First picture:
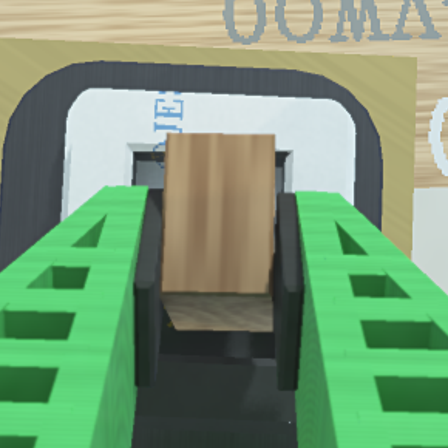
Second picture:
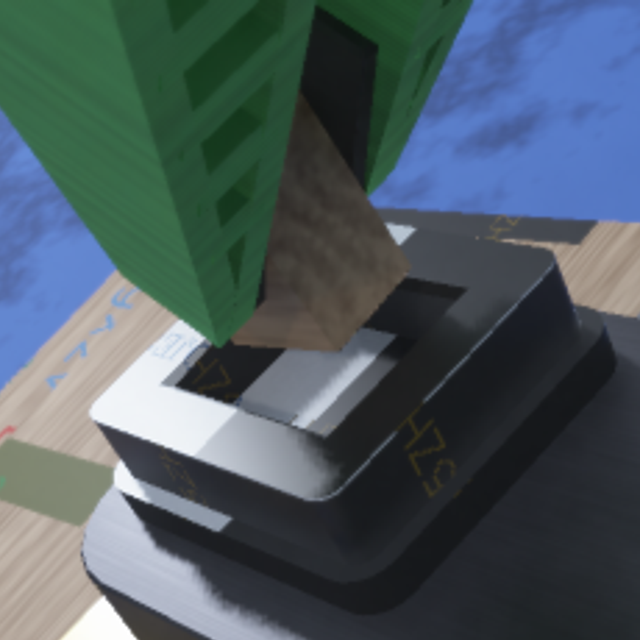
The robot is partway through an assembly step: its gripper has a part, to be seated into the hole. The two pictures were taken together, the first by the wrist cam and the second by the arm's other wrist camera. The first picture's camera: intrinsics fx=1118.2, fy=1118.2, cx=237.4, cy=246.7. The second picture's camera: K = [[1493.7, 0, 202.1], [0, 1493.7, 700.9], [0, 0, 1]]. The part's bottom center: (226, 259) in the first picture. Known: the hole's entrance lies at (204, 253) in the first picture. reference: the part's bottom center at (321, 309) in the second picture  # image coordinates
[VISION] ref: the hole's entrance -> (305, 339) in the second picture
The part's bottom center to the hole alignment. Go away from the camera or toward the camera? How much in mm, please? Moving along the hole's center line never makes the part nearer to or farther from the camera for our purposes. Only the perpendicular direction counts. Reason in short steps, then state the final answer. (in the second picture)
Bottom at (321, 309), hole at (305, 339)
Gap along the axis ≈ 1.6 mm
Pushed straight in, it lands at (328, 322)
Its miss has a component of 3.2 px away from the camera
Scale that way ≈ 5.36 px/mm
Offset = 3.2 / 5.36 = 0.6 mm
Answer: 0.6 mm toward

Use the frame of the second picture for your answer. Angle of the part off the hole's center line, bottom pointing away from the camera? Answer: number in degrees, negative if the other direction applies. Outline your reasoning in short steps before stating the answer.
If it were straight, the part would be seen about 60° from end-on
It's seen about 65° from end-on
Its top leans 65 - 60 = 5° away from the camera, so its bottom points toward the camera
Answer: -5

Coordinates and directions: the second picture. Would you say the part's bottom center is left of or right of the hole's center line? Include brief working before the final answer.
Bottom at (321, 309), hole at (305, 339)
Gap along the axis ≈ 1.6 mm
Pushed straight in, it lands at (328, 322)
Its miss has a component of 27.6 px right
Scale that way ≈ 10.46 px/mm
Offset = 27.6 / 10.46 = 2.6 mm
Answer: right

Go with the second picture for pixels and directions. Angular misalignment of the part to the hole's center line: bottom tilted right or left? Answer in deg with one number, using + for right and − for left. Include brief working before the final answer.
Bottom at (321, 309)
10 mm back along its center line: (265, 228)
If it were straight, that would be at (278, 225)
The difference has a component of 12.9 px left
At about 11.0 px/mm, that's 12.9 / 11.0 = 1.2 mm
Its top leans asin(1.2 / 10) = 7° that way, so its bottom points right
Answer: 7
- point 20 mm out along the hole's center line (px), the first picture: (202, 235)
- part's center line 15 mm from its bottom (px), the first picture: (220, 227)
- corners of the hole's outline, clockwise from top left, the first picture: (132, 149), (286, 156), (278, 359), (121, 352)
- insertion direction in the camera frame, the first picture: [-0.02, 0.10, 0.99]
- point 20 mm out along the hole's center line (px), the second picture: (213, 165)
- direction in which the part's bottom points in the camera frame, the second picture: [0.57, 0.61, 0.55]
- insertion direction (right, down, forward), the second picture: [0.45, 0.61, 0.65]
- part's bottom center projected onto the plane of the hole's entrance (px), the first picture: (226, 261)
